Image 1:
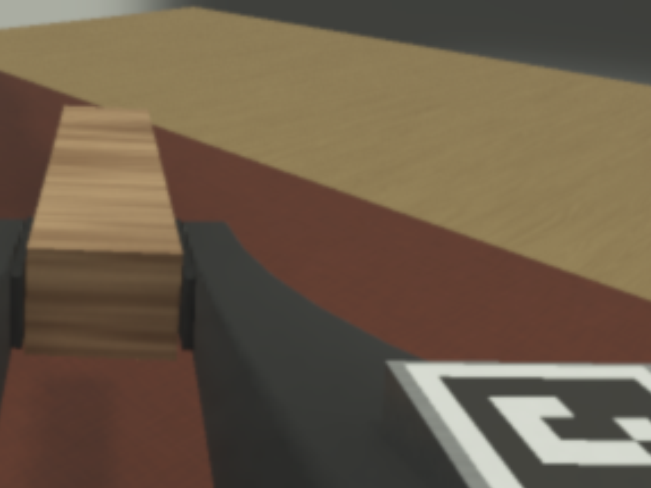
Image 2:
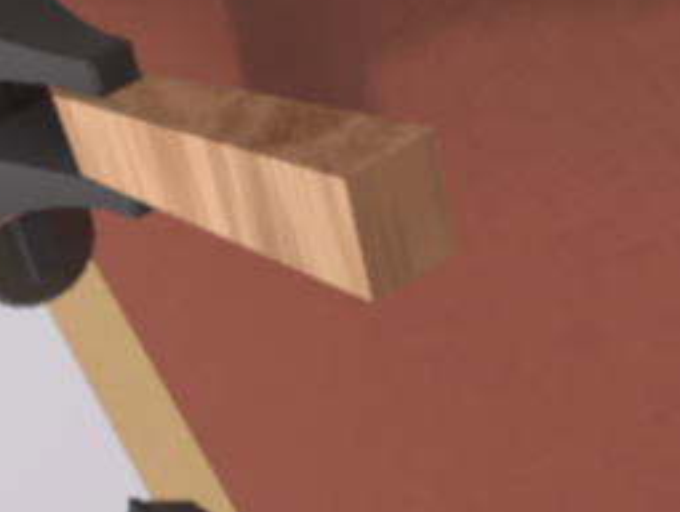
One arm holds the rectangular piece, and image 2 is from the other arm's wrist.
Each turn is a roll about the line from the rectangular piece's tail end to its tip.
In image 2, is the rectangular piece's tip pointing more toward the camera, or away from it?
toward
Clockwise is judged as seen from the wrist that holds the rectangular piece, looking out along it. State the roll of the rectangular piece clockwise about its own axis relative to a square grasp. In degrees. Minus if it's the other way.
2
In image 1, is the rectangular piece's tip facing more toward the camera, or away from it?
away
